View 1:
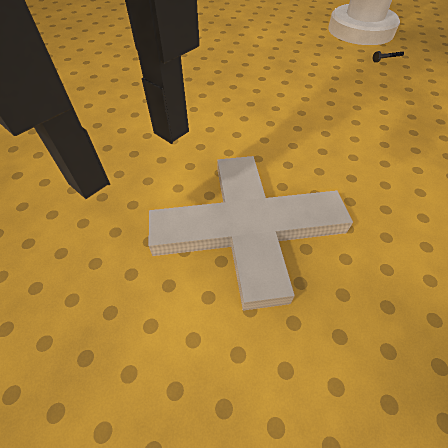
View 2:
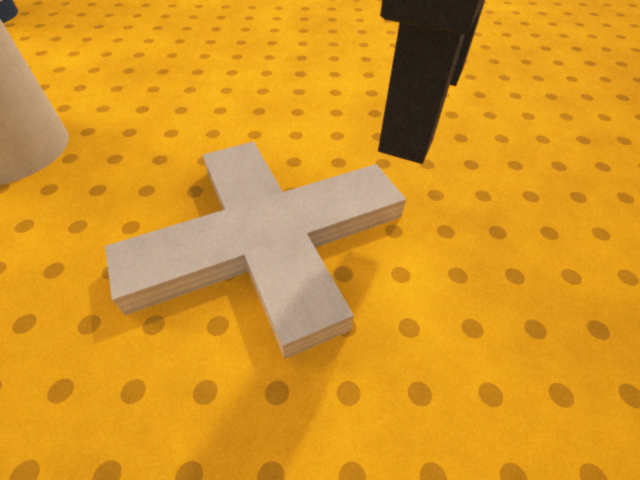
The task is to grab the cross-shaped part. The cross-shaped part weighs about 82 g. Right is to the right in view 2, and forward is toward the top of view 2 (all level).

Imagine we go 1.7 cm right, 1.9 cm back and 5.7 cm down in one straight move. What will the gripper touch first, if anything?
Nothing
